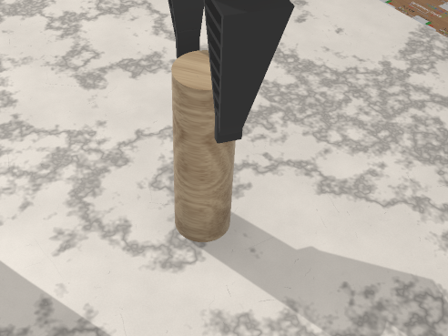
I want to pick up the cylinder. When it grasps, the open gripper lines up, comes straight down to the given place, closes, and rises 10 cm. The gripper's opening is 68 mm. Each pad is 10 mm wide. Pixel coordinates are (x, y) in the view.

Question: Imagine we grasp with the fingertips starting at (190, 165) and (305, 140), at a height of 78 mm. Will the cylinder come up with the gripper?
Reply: No.
